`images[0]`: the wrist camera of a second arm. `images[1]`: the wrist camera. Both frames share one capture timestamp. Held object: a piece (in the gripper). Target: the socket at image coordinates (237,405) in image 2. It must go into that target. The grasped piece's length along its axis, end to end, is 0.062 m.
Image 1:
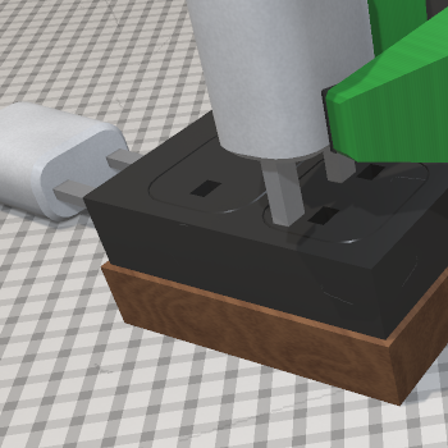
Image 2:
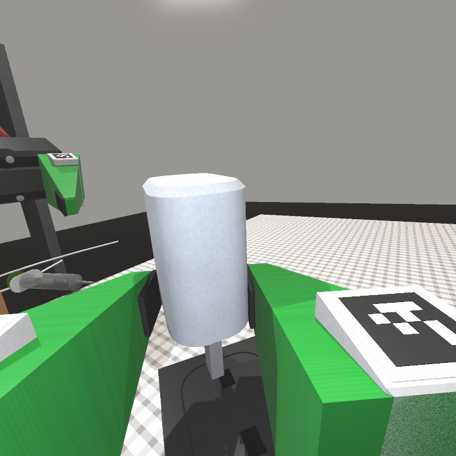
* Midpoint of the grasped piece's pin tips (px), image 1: (317, 198)
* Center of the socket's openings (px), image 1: (348, 193)
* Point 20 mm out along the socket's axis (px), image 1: (333, 122)
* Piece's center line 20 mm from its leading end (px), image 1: (302, 117)
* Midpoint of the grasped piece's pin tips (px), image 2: (205, 346)
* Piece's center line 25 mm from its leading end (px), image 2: (199, 288)
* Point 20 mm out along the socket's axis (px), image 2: (232, 353)
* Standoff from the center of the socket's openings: 10.2 mm
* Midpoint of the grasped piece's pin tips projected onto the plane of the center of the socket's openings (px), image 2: (207, 368)
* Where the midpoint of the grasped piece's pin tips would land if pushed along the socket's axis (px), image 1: (325, 233)

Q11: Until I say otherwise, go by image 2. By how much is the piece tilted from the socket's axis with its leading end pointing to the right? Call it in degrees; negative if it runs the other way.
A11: -1

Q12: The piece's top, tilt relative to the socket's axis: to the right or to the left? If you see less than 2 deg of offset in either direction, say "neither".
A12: neither

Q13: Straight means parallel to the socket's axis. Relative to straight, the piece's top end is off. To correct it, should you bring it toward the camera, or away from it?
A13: away

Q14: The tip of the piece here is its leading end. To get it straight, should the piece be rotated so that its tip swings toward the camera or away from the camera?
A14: Toward the camera

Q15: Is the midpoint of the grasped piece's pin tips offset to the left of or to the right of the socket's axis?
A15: Left

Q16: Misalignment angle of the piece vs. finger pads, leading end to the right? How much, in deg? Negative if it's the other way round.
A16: 0

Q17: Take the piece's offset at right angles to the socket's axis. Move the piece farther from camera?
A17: No

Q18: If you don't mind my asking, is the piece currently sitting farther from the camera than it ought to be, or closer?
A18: farther

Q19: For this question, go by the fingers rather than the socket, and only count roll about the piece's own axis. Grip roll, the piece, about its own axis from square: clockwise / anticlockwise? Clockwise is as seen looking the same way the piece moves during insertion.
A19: Anticlockwise

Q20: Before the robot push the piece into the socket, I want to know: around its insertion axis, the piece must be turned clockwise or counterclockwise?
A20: Clockwise

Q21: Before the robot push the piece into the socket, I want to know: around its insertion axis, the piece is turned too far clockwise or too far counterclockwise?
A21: Too far counterclockwise
